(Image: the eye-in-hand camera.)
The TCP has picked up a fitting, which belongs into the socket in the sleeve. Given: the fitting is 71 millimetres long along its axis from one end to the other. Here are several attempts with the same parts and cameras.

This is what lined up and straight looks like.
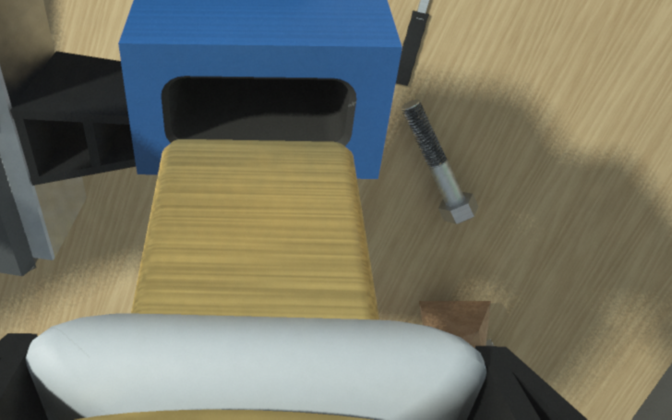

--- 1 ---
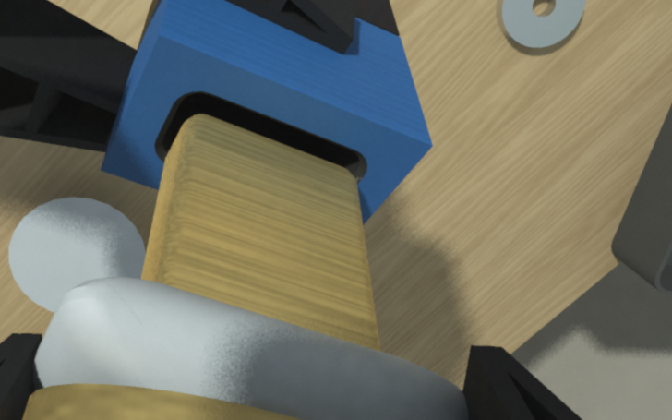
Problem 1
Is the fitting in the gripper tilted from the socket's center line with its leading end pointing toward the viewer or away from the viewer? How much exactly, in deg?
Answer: Away, 0.1 degrees

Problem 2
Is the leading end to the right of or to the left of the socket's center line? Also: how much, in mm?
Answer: 0.0 mm

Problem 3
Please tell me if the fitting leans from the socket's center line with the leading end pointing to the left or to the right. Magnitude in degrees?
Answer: Right, 0.3 degrees
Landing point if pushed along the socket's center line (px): [261, 157]

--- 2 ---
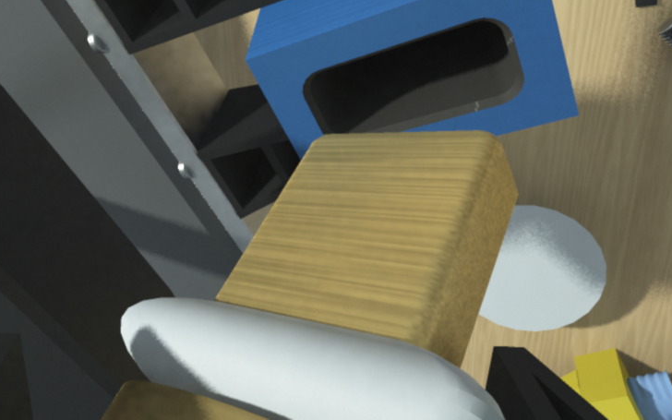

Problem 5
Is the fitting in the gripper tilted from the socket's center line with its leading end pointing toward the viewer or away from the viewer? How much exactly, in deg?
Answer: Toward, 5.1 degrees

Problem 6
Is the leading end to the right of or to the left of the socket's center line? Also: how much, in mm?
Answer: Left, 0.5 mm

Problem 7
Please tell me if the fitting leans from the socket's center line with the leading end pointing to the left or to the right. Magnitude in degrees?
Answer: Right, 21.3 degrees
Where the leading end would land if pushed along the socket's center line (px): [406, 99]

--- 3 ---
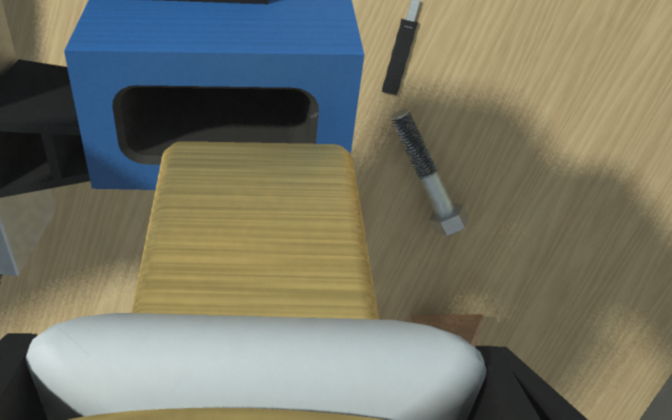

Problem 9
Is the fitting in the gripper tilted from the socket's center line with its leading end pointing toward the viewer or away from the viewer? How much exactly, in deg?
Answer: 0.0 degrees

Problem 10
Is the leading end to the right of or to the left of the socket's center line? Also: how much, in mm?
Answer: Right, 6.4 mm

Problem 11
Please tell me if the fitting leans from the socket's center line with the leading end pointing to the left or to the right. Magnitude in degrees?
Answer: 0.0 degrees
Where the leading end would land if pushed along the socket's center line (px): [257, 142]

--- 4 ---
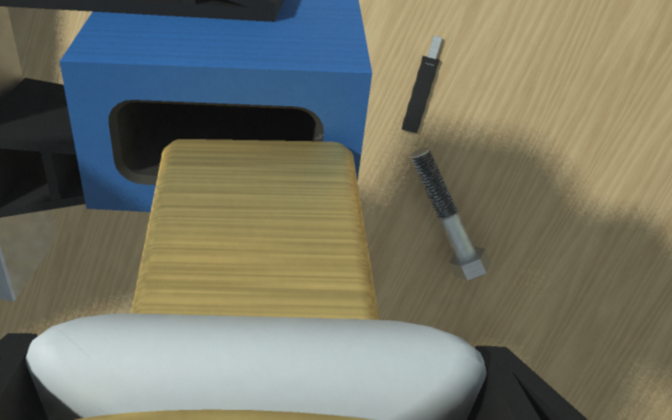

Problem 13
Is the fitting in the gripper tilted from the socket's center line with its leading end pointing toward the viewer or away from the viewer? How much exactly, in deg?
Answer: Toward, 4.0 degrees

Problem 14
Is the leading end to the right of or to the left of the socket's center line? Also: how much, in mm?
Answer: Right, 6.3 mm

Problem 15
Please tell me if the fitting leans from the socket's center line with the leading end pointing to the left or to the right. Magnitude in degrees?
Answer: Left, 3.2 degrees
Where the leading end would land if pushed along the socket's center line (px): [257, 164]

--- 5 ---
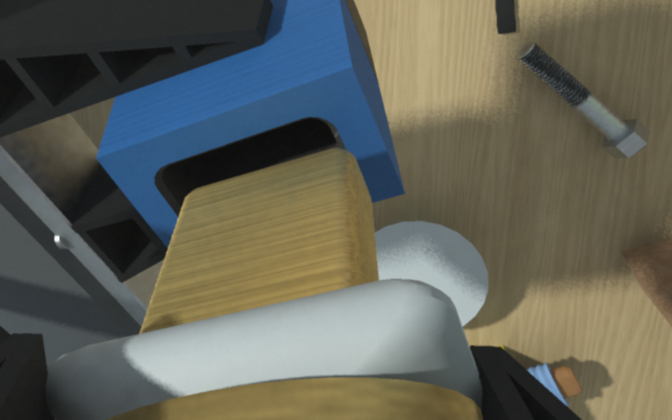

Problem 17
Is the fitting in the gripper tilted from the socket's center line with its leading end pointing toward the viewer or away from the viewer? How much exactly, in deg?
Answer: Away, 8.9 degrees

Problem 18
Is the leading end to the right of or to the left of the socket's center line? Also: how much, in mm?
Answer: Right, 3.6 mm

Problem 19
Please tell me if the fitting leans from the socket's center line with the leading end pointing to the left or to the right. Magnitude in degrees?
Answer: Right, 4.9 degrees
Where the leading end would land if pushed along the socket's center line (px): [275, 170]
